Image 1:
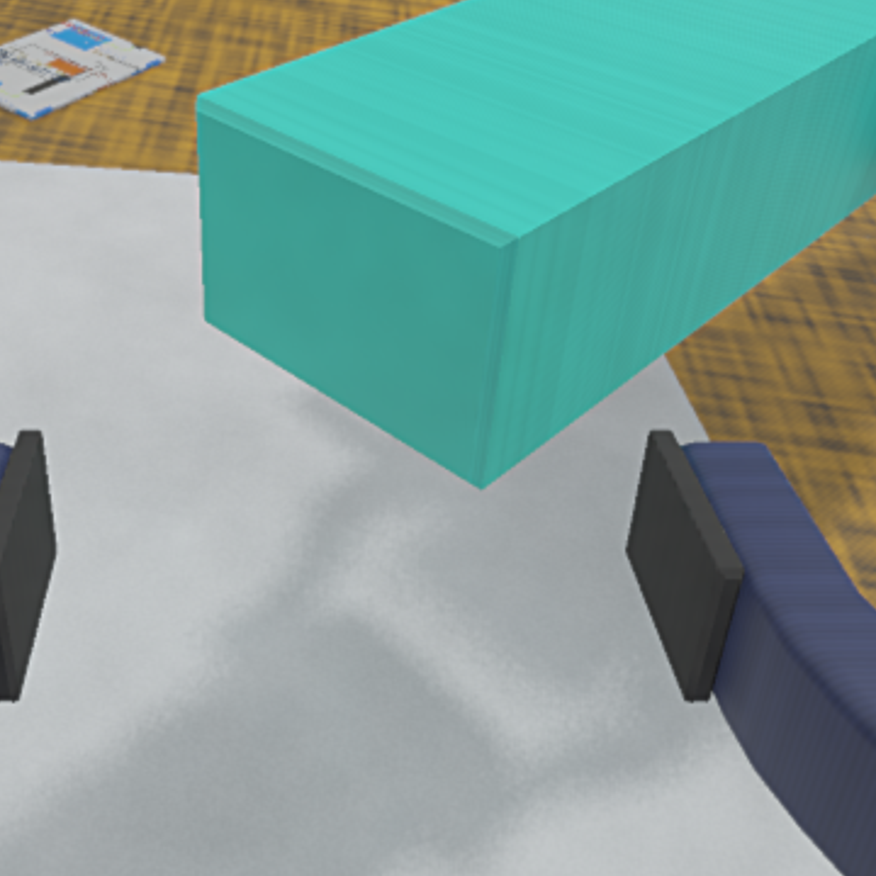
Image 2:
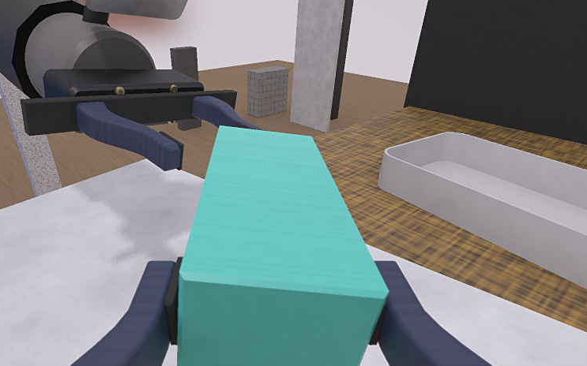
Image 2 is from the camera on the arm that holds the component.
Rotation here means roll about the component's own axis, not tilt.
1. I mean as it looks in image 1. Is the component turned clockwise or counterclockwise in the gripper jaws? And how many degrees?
Counterclockwise, 7°
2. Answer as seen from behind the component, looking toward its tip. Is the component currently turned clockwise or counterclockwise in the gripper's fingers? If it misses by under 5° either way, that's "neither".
Clockwise
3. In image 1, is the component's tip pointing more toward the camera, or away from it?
Toward
